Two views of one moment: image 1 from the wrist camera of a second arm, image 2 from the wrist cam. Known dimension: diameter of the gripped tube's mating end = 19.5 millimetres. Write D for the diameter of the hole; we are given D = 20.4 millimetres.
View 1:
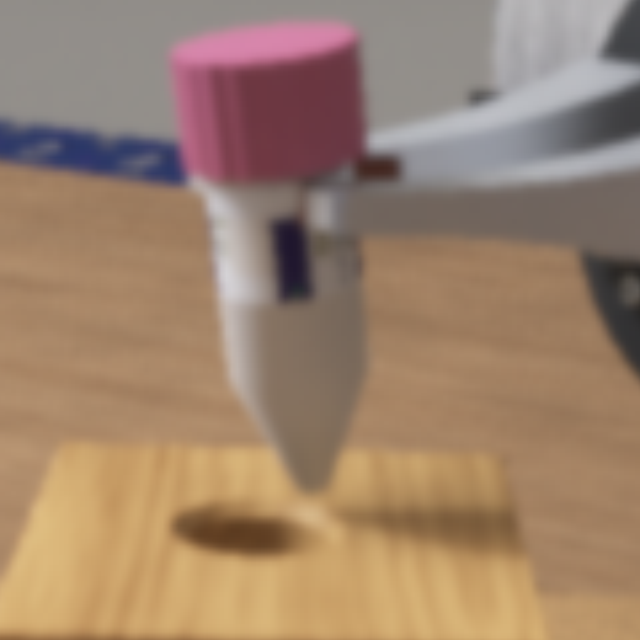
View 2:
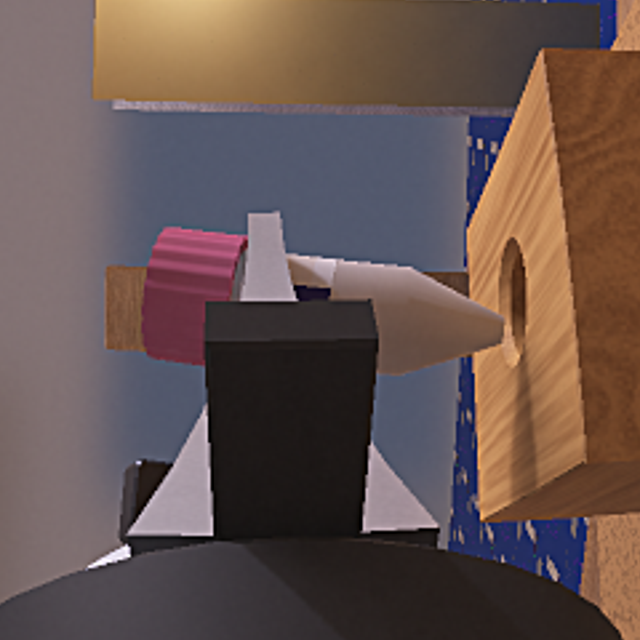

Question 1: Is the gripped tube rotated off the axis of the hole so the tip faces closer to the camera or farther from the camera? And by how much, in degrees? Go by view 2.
Closer, 6.6°
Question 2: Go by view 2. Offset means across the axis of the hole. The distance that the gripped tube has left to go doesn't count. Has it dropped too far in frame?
Yes
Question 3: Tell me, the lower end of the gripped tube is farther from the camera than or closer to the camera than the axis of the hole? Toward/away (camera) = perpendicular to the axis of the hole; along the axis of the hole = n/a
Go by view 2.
Closer
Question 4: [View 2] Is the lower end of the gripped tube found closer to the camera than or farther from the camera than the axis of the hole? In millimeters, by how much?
Closer, 8.9 mm
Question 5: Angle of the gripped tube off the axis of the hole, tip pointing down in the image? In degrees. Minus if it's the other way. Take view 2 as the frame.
5.6
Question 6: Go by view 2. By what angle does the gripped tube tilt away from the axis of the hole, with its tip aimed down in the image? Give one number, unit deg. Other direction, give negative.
5.6
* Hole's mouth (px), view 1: (257, 526)
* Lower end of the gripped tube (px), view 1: (313, 487)
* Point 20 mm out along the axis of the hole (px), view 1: (260, 387)
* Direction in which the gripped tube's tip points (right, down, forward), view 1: [0.10, 0.89, 0.45]
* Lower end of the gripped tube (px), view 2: (502, 330)
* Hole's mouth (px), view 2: (511, 302)
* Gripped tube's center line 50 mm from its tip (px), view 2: (224, 301)
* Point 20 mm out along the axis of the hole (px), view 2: (405, 302)
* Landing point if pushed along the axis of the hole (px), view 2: (522, 330)
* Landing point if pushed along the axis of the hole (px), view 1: (313, 512)
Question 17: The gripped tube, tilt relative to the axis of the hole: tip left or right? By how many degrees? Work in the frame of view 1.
Right, 7.4°
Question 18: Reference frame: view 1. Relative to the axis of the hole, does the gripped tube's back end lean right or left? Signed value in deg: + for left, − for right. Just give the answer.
7.4
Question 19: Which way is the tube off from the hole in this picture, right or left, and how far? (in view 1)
Right, 7.8 mm
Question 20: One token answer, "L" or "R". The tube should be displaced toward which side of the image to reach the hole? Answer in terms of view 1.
L
